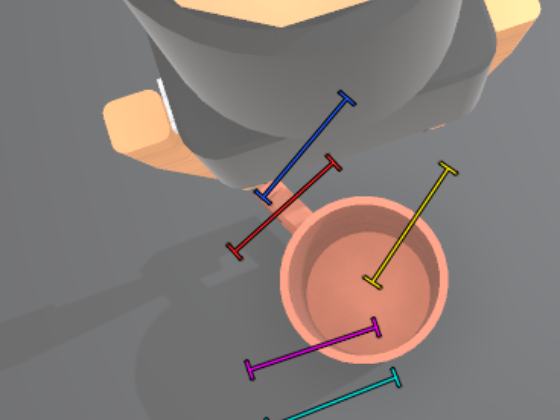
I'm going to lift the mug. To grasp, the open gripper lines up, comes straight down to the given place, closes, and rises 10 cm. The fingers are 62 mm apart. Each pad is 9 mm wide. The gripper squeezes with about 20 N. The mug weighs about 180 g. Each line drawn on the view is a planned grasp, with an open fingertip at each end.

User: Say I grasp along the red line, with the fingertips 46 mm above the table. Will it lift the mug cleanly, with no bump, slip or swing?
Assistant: Yes
